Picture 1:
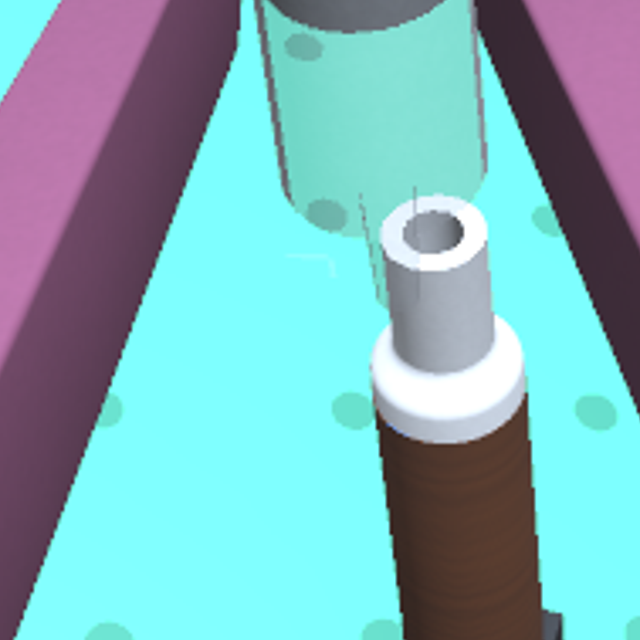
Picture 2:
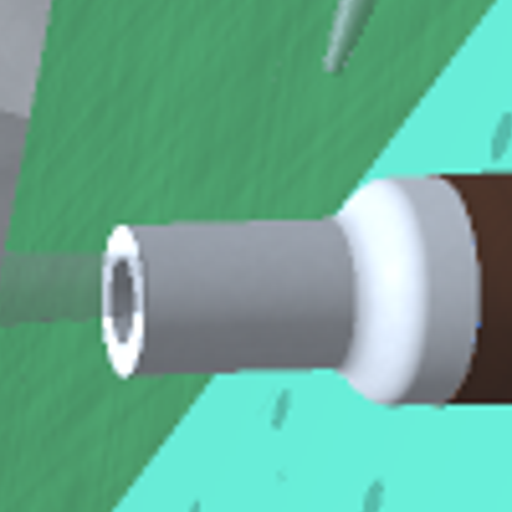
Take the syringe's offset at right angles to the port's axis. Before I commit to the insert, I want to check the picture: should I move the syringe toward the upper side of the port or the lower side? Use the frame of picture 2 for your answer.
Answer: Move it toward the lower side in the picture.

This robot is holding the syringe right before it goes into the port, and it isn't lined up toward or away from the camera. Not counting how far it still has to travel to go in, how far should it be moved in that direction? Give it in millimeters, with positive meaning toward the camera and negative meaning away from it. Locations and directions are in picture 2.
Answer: -9.7 mm
